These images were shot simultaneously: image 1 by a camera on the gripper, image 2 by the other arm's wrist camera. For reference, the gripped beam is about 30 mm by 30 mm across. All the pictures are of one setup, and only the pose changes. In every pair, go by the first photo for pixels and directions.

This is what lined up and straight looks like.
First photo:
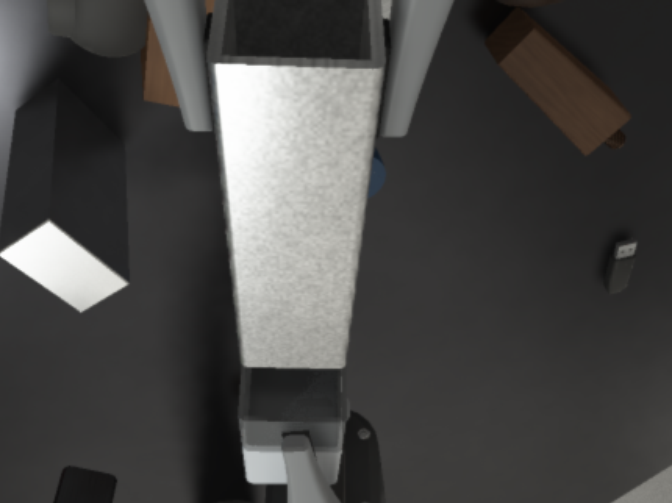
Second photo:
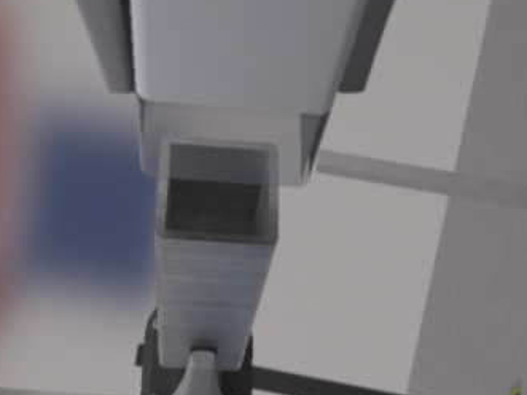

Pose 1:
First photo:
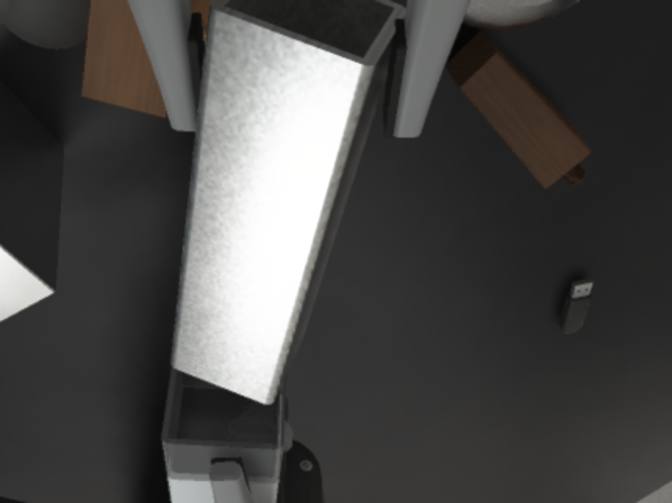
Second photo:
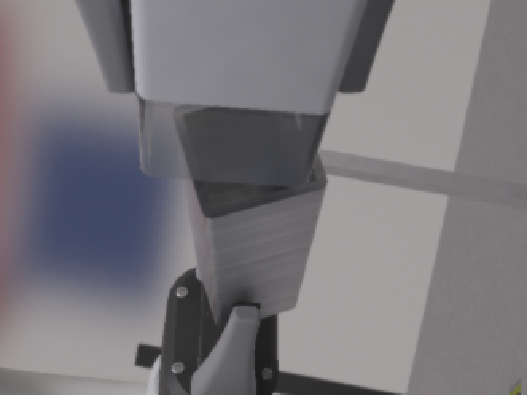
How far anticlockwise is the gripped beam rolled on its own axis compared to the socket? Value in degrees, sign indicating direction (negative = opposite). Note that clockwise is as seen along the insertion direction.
-18

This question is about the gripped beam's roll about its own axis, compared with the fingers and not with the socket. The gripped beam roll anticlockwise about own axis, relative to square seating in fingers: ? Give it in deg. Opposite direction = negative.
-17

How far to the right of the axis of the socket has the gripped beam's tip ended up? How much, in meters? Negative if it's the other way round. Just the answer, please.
0.0034

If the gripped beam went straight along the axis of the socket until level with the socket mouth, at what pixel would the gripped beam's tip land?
(239, 378)

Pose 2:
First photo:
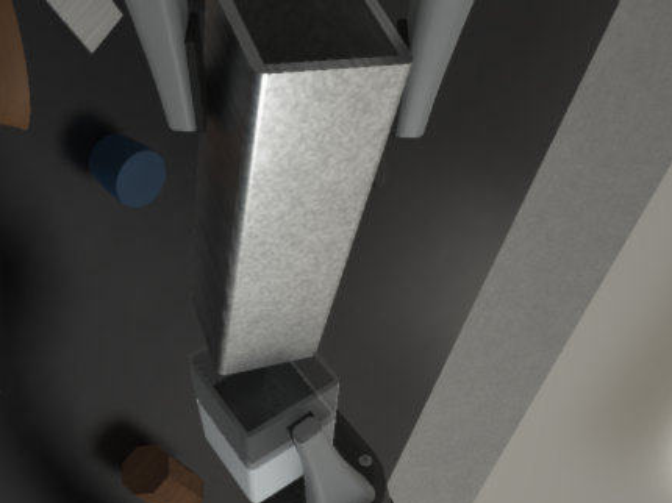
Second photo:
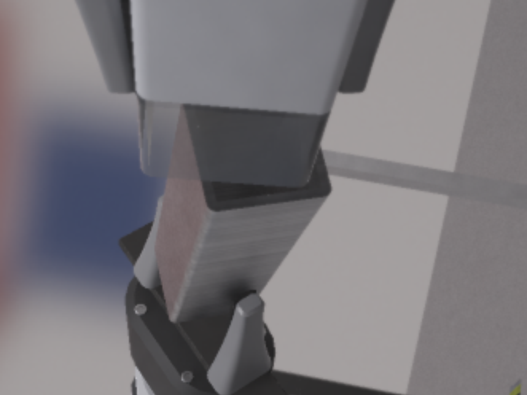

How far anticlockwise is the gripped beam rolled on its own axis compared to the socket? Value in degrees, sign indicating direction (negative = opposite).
-15

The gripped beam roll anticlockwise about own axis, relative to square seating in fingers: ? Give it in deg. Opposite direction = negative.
21

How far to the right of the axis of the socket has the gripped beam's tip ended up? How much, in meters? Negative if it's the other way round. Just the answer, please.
-0.0018

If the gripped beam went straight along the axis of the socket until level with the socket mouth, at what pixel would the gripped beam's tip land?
(255, 347)
